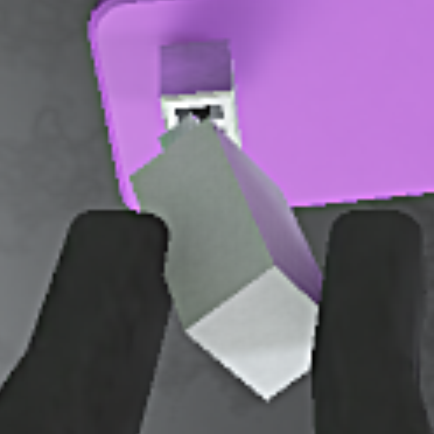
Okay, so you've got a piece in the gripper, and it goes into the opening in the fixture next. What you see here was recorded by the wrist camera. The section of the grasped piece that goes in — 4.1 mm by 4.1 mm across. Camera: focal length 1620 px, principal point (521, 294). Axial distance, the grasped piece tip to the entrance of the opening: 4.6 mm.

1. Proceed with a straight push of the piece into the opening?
No. Swing the piece's rear end 12° to the left, pivoting on its leading end. Twist it 30° clockwise, as seen from its rear end. Move the piece 1.4 mm to the right and 1.9 mm away from the viewer. Then slide it straight in.
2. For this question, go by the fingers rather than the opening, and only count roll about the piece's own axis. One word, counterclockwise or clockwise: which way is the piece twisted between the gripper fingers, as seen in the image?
counterclockwise
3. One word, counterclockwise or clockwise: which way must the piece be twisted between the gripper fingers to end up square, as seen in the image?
clockwise
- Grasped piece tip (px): (187, 137)
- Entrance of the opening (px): (201, 125)
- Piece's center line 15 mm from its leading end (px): (227, 231)
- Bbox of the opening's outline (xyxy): [175, 104, 226, 146]
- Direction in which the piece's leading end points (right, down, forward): [-0.38, -0.63, 0.68]
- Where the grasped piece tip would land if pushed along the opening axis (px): (186, 110)
